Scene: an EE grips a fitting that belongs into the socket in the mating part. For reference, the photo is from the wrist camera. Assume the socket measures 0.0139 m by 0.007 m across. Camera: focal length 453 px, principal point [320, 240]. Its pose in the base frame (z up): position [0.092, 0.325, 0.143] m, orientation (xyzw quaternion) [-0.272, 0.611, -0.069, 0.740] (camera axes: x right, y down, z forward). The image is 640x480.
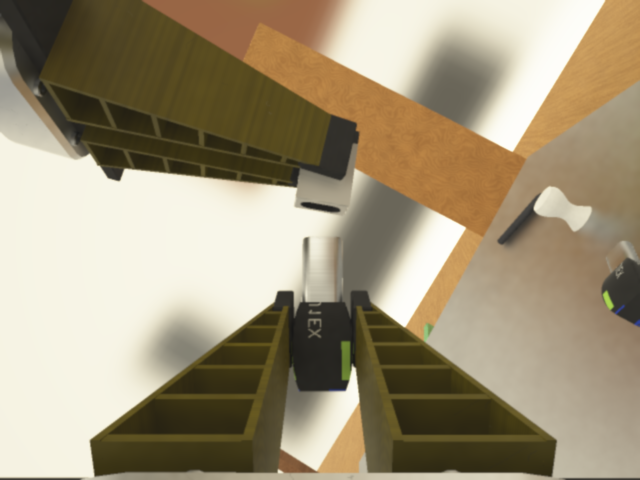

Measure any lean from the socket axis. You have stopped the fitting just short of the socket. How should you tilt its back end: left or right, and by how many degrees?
Left, 8°

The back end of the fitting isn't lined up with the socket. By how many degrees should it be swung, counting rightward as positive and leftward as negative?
-8°

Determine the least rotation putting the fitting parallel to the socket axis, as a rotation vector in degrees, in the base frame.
[7, 4, 0]

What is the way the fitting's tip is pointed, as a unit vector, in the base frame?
[0.46, -0.74, 0.50]

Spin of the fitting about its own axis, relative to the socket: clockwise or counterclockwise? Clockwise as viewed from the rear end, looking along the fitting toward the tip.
Counterclockwise

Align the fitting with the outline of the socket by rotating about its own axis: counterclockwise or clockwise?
Clockwise

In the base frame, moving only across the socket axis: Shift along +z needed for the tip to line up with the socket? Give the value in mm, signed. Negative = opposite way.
2

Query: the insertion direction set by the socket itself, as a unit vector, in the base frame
[0.49, -0.79, 0.36]

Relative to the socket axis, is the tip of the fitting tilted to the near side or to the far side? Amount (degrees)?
0°

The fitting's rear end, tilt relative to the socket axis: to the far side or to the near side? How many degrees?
0°

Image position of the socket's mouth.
[320, 207]

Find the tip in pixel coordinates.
[322, 238]

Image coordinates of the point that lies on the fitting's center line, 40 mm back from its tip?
[322, 362]

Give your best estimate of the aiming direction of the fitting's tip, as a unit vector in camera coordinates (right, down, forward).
[0.00, -0.97, 0.25]

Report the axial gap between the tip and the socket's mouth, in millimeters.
11 mm

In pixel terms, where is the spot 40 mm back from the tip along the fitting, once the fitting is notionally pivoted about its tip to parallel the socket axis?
[303, 360]

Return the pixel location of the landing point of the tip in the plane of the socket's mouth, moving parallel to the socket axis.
[326, 209]

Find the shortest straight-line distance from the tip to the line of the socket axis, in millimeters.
2 mm
